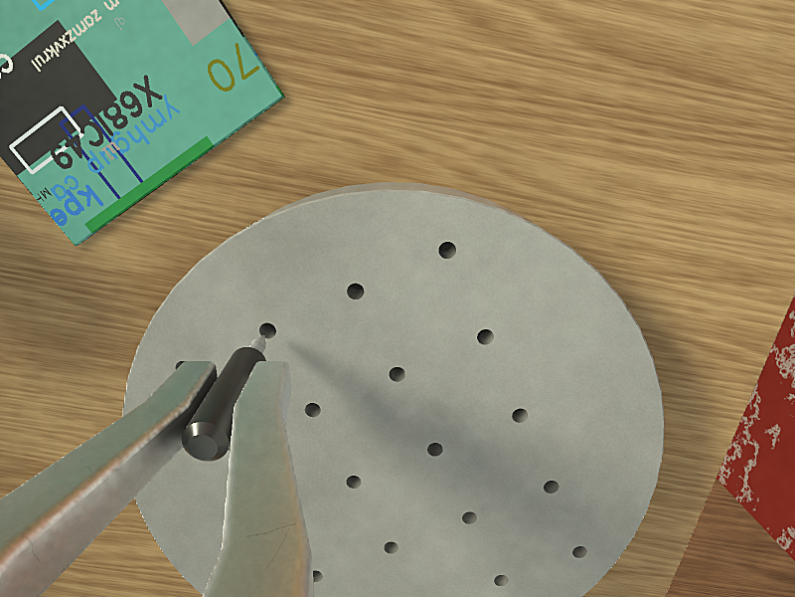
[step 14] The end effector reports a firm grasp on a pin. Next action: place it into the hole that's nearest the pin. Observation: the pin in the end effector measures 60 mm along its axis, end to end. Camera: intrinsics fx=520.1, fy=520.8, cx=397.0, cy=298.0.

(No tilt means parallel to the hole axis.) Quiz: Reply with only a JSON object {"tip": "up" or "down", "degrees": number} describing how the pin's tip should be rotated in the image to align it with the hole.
{"tip": "down", "degrees": 4}
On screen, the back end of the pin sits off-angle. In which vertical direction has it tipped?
Down
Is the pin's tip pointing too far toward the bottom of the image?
No
